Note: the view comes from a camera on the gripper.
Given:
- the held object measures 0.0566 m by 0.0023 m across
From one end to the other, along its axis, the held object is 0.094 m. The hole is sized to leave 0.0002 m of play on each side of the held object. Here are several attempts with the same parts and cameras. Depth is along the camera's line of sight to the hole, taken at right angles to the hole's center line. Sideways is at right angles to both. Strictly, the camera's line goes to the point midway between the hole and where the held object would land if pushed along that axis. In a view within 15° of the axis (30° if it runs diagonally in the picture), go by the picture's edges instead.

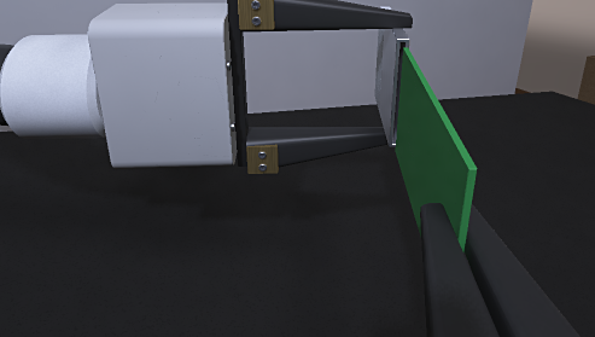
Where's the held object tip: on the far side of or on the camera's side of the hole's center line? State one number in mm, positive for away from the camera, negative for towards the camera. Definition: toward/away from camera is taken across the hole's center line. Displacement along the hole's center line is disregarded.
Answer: 0.0
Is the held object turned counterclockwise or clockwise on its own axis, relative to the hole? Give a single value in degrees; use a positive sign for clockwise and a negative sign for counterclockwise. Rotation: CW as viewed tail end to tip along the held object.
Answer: 0
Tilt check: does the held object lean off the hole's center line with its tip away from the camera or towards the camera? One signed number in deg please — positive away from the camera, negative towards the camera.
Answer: 0
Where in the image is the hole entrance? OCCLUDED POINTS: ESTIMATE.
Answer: (398, 95)

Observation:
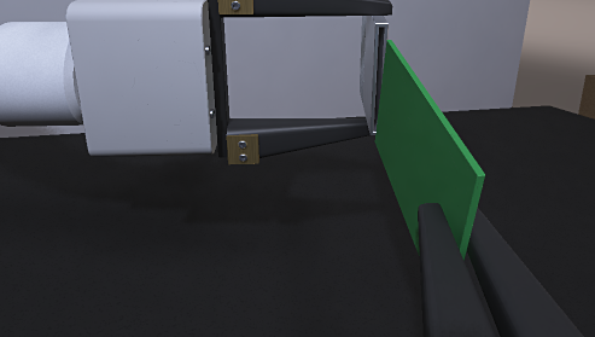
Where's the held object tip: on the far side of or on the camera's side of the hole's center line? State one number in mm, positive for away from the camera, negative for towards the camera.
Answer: 2.7
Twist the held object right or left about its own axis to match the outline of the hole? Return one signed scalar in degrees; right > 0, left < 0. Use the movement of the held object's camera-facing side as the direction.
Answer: -2
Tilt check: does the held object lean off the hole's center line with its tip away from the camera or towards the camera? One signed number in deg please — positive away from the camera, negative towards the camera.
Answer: -8
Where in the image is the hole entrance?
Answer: (379, 81)

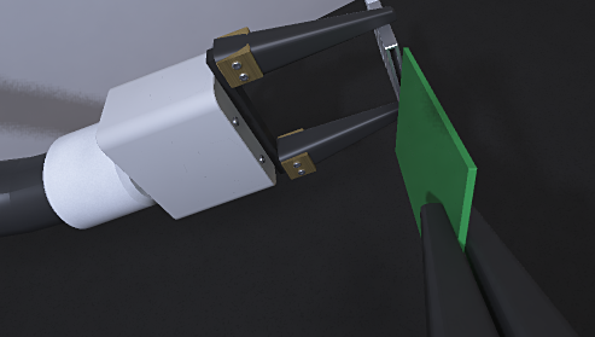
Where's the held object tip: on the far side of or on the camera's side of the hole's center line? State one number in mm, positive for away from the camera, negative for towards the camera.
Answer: -2.0
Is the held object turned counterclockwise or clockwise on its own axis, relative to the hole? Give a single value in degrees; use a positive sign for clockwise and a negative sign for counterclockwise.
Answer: 20
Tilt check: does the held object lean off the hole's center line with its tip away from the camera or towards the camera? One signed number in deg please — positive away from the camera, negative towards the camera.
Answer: 20
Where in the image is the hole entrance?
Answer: (403, 89)
